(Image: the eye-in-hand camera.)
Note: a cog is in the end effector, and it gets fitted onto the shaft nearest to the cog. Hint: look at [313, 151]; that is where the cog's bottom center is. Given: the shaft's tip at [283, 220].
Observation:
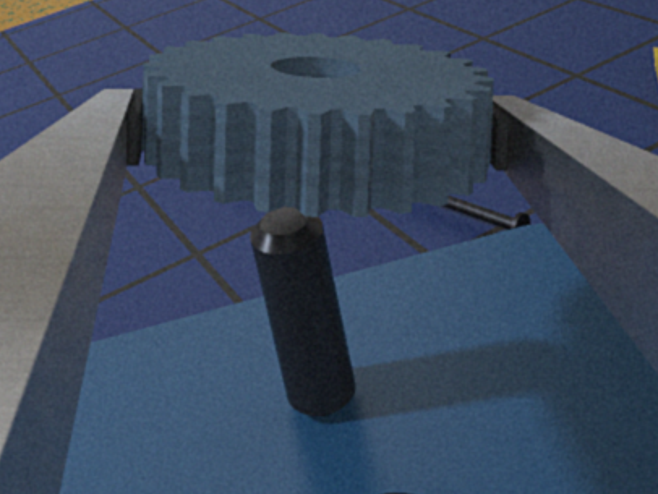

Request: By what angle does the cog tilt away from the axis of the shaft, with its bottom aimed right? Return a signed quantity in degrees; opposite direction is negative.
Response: -13

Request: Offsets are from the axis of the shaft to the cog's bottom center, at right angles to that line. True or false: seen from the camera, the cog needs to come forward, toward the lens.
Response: False

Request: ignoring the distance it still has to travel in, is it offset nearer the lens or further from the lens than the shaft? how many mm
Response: nearer the lens, 6.9 mm

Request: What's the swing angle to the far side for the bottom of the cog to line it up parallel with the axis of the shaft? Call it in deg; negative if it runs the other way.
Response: 10

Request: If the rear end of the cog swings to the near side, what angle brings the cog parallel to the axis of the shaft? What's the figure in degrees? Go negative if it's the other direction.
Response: 10
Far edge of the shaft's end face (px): [281, 207]
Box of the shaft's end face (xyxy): [259, 206, 308, 235]
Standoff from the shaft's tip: 14.8 mm
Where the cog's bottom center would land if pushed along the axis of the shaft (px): [330, 236]
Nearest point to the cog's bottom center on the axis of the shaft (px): [266, 139]
